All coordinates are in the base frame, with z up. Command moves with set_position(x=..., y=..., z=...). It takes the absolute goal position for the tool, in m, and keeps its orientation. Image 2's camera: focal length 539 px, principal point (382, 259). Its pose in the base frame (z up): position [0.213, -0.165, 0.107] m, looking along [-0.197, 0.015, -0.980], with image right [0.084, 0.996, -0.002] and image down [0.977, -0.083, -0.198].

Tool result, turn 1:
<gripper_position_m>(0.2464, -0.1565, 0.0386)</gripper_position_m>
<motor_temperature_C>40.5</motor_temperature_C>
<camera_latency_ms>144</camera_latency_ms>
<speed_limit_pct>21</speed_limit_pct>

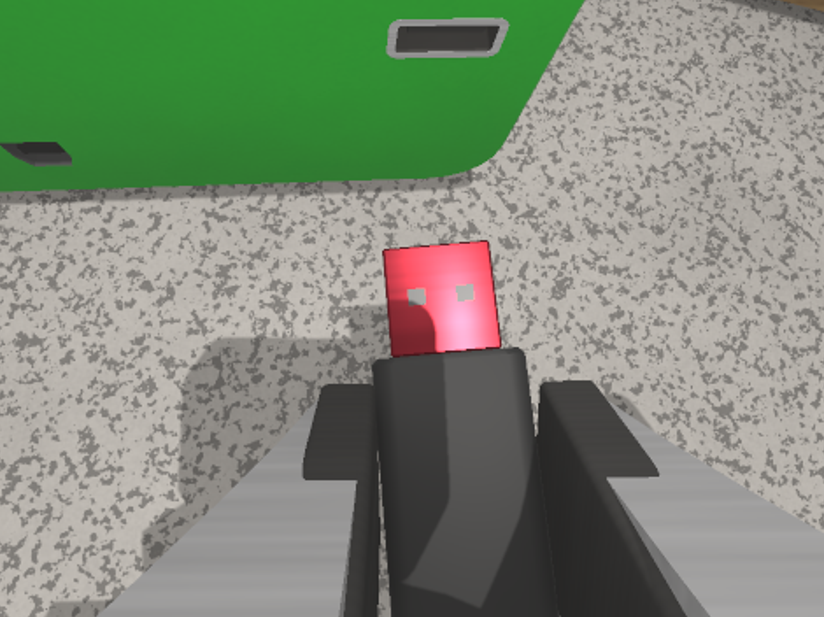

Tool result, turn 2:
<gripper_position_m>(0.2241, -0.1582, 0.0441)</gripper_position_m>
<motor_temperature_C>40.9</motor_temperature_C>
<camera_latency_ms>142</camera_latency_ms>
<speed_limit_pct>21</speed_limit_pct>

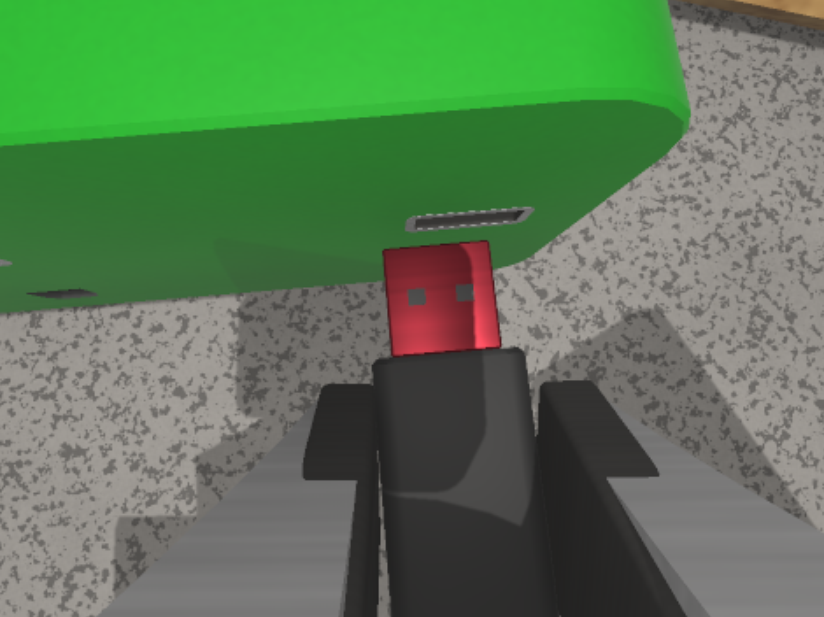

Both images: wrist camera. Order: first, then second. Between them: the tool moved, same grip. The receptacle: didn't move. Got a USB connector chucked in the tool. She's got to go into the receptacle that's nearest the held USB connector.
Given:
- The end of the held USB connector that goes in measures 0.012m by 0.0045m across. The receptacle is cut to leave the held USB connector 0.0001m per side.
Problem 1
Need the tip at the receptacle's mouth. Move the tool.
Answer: set_position(x=0.2212, y=-0.1540, z=0.0444)

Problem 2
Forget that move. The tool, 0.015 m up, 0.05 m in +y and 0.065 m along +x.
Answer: set_position(x=0.2891, y=-0.1082, z=0.0591)

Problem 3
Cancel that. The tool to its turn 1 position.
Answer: set_position(x=0.2464, y=-0.1565, z=0.0386)
